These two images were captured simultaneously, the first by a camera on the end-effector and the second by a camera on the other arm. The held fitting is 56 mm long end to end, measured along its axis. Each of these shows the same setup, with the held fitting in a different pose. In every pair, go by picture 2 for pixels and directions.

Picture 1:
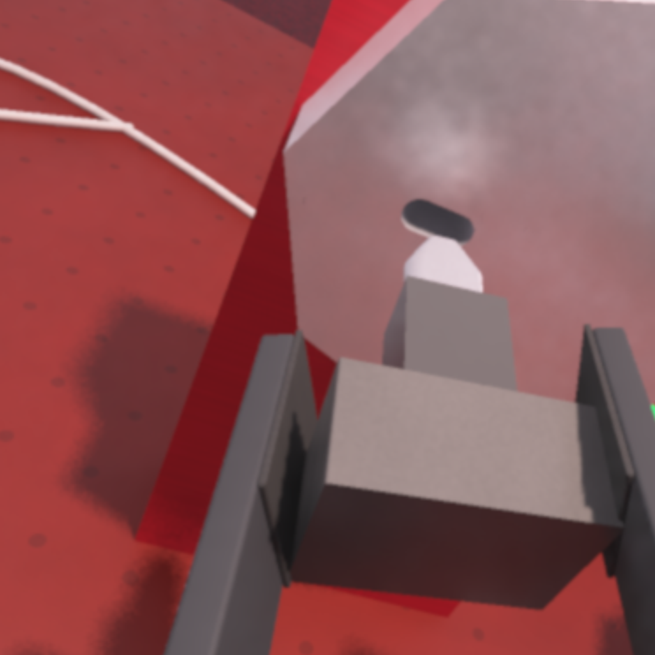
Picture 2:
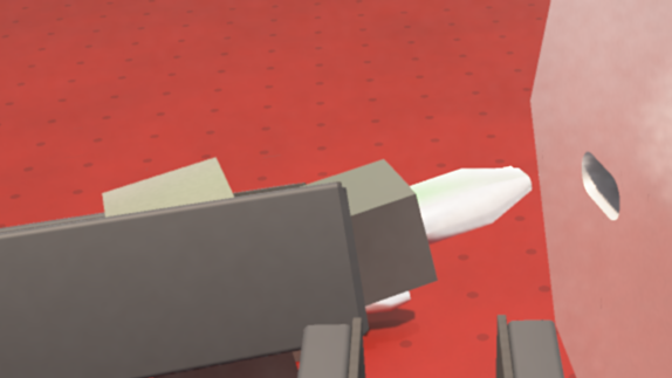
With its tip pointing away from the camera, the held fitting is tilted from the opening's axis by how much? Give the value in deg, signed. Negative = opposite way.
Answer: -1
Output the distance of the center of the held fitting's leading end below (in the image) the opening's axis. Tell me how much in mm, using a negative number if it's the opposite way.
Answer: -3
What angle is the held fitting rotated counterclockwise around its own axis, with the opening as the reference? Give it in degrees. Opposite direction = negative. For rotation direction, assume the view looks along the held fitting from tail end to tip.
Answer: 7
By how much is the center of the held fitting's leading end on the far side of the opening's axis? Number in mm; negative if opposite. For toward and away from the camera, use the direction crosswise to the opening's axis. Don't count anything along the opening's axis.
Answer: -1
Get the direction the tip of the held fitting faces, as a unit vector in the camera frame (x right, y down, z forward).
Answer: [0.92, -0.33, 0.20]

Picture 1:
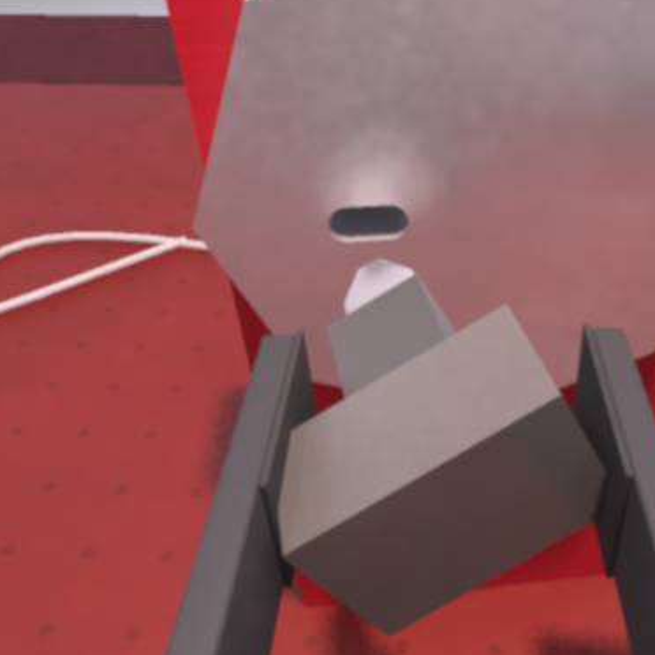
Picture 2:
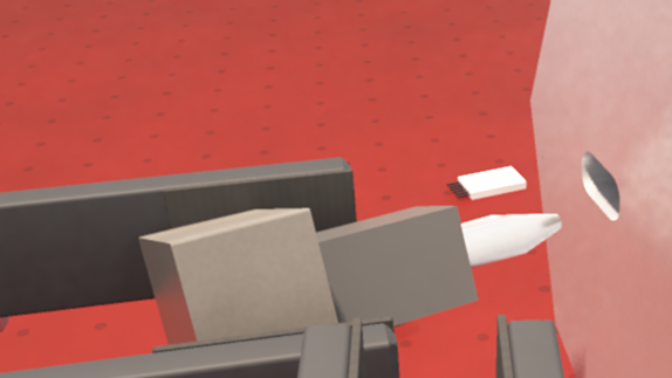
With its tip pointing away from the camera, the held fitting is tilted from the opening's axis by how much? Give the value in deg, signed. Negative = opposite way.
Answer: 8
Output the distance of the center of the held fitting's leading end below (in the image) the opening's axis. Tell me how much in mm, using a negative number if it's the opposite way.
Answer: 4
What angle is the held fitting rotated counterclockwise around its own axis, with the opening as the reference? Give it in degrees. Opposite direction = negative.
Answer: 26
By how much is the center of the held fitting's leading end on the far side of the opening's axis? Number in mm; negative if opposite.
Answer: 3
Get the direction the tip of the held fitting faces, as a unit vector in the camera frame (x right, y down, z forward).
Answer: [0.90, -0.27, 0.36]

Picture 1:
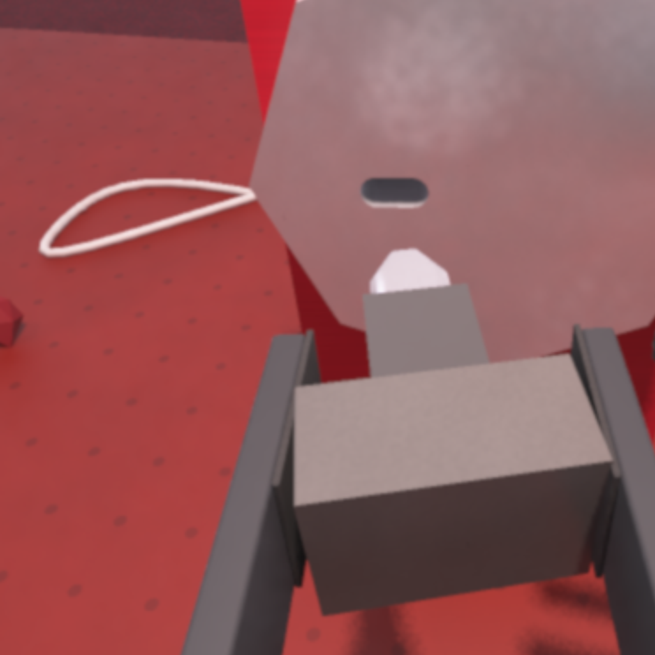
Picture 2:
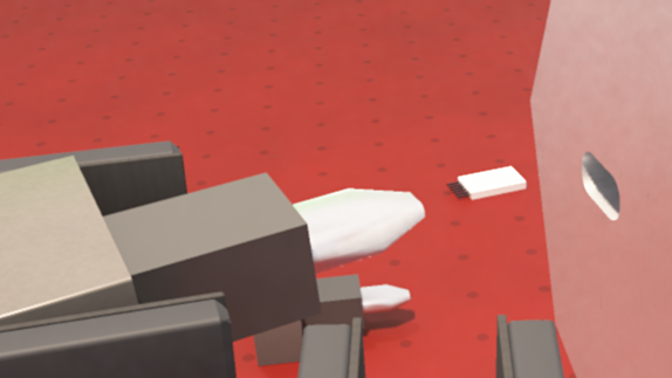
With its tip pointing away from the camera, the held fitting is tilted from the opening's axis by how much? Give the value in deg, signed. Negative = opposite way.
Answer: 8
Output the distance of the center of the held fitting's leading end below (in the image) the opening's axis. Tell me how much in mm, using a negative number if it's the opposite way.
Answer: -1
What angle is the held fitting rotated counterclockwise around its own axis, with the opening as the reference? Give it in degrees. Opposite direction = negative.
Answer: 0
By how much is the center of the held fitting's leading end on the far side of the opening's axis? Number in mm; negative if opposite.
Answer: -6
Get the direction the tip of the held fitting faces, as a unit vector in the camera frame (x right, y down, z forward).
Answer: [0.89, -0.30, 0.35]

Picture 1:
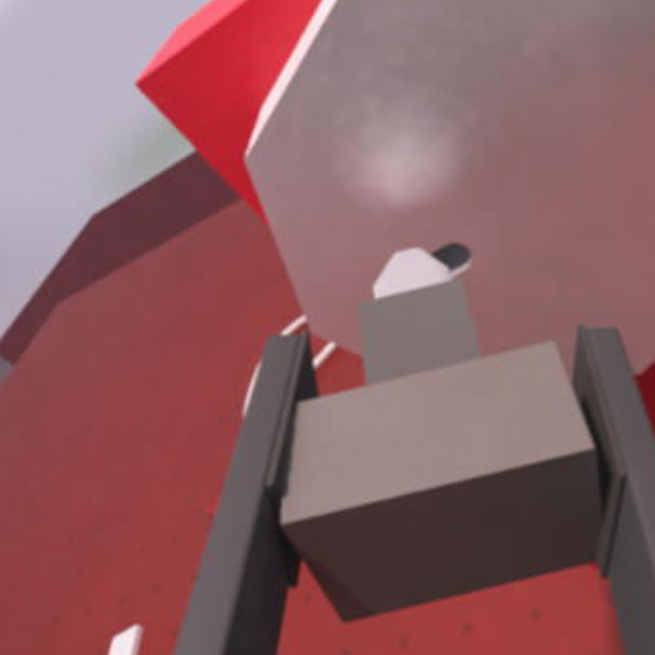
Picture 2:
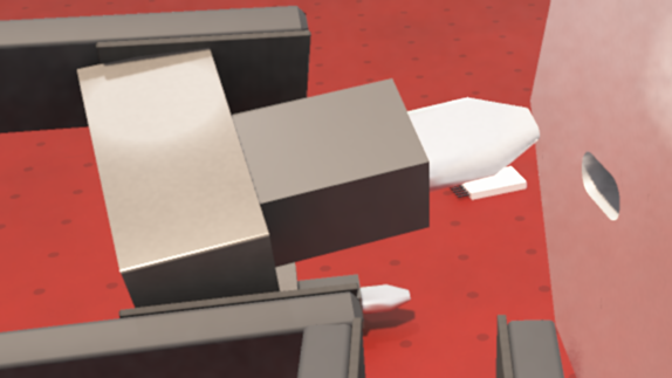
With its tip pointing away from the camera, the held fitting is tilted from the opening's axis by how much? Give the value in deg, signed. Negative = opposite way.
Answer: 0
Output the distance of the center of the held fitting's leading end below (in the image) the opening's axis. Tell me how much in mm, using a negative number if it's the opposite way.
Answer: -10
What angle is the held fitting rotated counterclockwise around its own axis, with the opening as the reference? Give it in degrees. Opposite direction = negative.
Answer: -21
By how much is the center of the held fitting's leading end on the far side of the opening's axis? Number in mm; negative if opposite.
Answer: -6
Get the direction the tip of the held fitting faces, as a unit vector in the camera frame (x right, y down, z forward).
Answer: [0.94, -0.26, 0.21]

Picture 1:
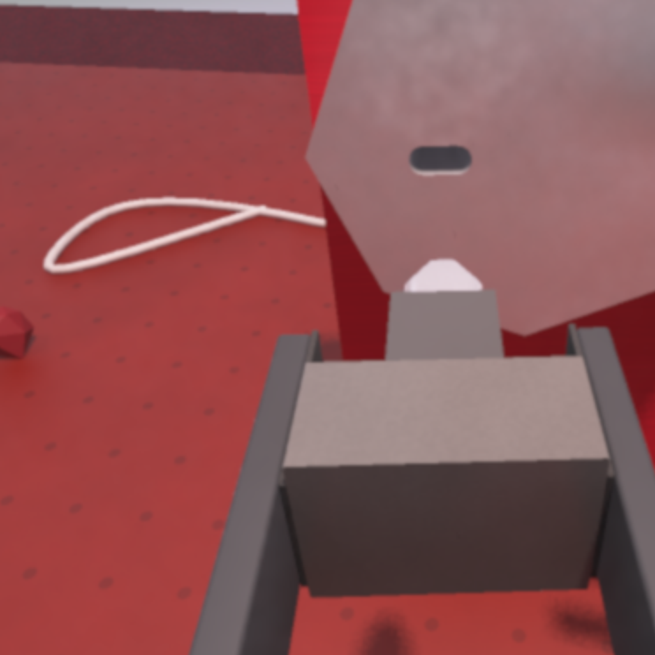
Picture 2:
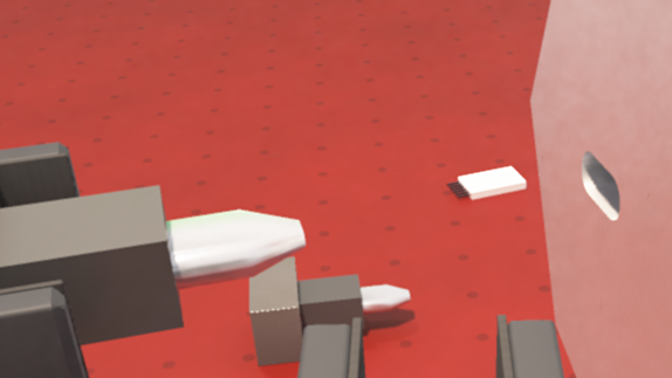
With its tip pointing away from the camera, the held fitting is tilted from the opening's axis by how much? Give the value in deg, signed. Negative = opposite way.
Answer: 0
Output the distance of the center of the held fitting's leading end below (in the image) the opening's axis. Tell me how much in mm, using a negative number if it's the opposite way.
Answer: 0
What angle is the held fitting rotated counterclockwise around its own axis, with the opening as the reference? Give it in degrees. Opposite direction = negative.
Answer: 0
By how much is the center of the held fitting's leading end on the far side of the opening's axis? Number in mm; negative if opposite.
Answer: 0
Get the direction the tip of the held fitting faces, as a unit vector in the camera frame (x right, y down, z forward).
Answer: [0.96, -0.17, 0.22]
